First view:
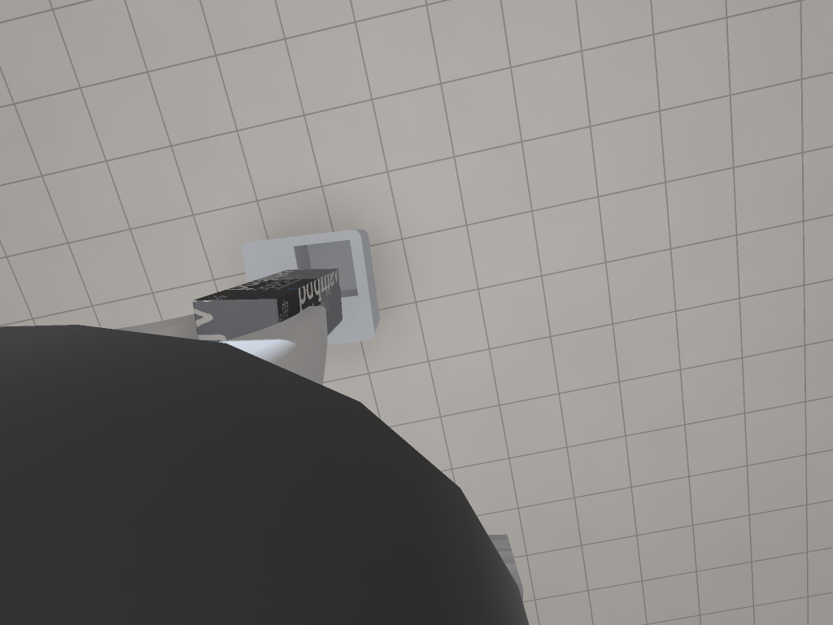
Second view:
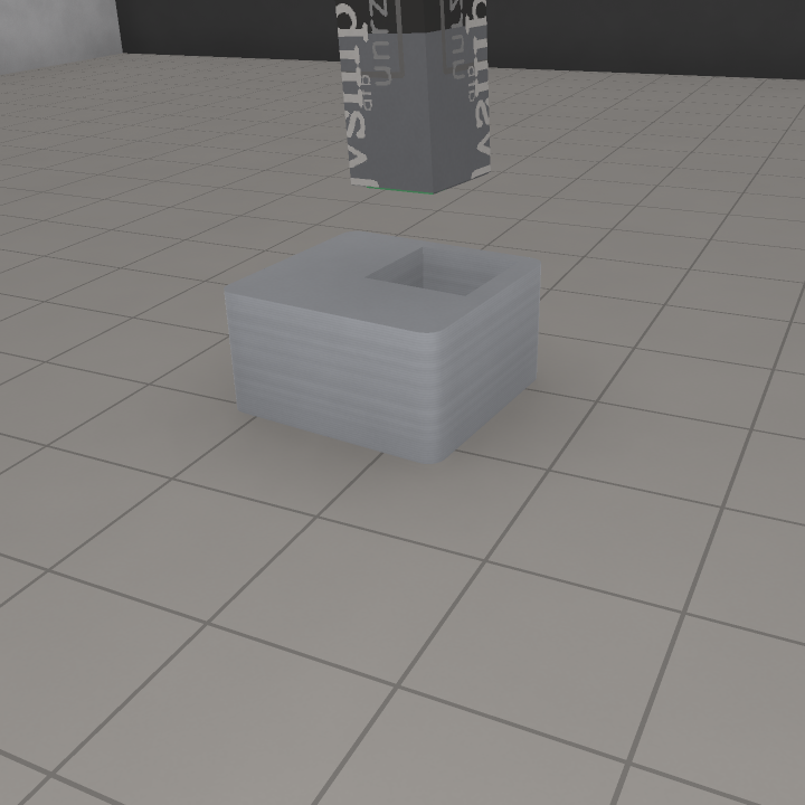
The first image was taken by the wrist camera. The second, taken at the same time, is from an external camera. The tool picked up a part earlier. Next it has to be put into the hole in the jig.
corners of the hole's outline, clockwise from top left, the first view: x=293, y=246, x=349, y=239, x=358, y=295, x=303, y=301
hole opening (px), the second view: x=442, y=269
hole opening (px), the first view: x=326, y=271

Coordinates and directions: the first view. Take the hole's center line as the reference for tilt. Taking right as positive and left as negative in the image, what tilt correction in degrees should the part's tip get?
-3°

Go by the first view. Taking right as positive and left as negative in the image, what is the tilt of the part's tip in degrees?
3°
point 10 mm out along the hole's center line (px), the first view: x=322, y=273
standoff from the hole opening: 26 mm
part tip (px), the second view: x=421, y=180

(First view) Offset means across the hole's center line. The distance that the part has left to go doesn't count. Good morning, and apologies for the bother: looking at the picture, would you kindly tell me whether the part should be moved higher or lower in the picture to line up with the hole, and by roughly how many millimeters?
Higher, by 8 mm

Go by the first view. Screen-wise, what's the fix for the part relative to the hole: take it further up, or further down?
Take it further up on the screen.
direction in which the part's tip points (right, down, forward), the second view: [0.07, 0.91, 0.42]
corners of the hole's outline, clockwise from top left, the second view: x=364, y=277, x=422, y=246, x=518, y=262, x=465, y=296
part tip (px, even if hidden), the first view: x=315, y=294

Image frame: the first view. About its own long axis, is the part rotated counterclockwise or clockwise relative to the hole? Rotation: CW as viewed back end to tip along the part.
clockwise
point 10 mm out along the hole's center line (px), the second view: x=442, y=233
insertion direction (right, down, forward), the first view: [0.00, -0.21, 0.98]
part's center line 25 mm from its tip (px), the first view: x=298, y=305
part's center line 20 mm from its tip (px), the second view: x=416, y=97
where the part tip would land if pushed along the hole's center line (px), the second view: x=423, y=278
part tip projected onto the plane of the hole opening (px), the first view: x=326, y=286

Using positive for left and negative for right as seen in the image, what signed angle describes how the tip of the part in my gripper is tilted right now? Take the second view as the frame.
-2°

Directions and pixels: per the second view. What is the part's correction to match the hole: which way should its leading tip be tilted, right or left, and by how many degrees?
Left, 2 degrees
